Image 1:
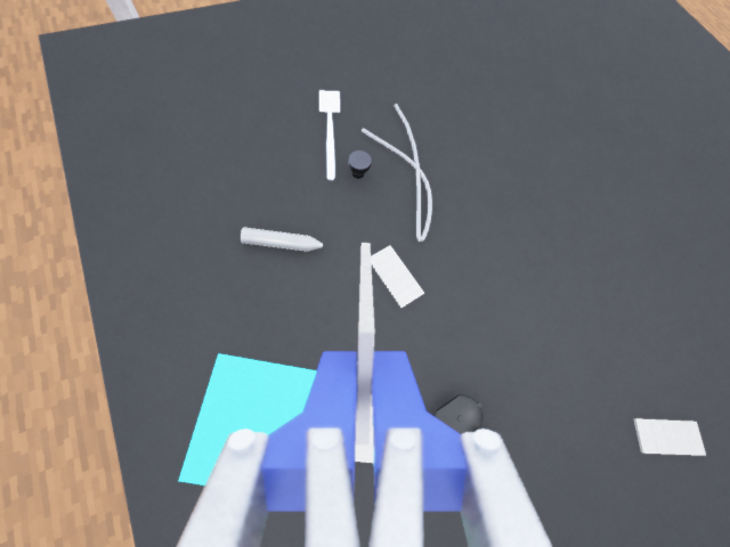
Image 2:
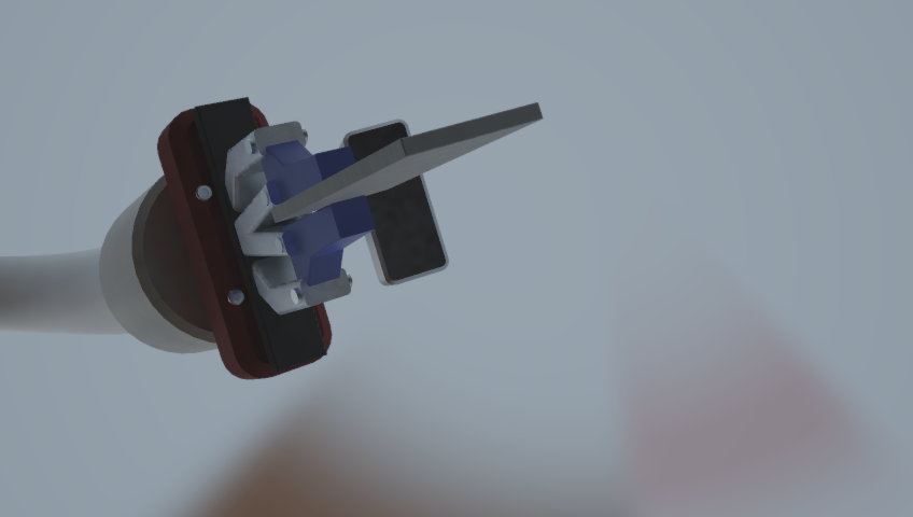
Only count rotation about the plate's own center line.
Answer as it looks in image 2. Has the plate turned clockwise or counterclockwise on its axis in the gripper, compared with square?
Counterclockwise

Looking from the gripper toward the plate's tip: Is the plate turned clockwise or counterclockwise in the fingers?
Clockwise

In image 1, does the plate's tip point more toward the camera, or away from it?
Away

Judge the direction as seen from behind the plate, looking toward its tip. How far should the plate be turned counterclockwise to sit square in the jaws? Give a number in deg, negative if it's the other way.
+1.8

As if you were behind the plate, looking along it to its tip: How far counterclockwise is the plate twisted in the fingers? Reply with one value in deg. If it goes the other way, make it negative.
-1.8

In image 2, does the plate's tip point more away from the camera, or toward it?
Toward
